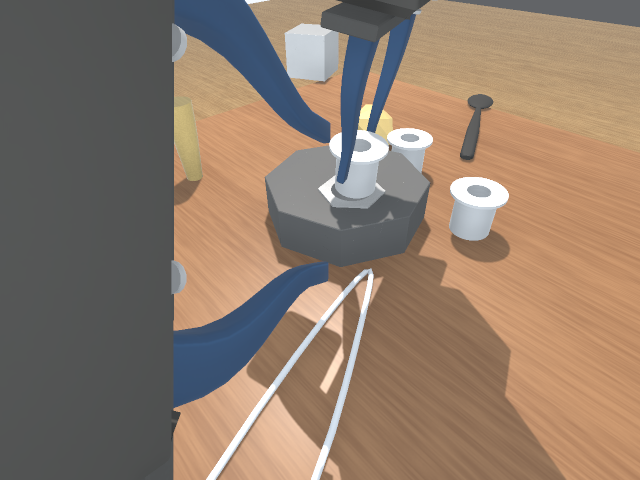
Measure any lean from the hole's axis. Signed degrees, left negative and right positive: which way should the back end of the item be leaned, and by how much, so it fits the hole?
-2°
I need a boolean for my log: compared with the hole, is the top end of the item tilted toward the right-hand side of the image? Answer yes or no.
yes
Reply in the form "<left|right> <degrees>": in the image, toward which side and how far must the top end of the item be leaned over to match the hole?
left 2
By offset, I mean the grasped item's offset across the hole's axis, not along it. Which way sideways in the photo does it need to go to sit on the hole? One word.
left
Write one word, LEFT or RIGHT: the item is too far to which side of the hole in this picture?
RIGHT
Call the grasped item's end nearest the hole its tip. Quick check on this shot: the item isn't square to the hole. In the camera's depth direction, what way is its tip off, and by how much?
Away from the camera, 5°
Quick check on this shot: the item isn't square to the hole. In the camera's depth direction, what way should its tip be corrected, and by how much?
Toward the camera, 5°
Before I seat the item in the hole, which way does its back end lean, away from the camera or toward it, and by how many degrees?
Toward the camera, by 5 degrees.
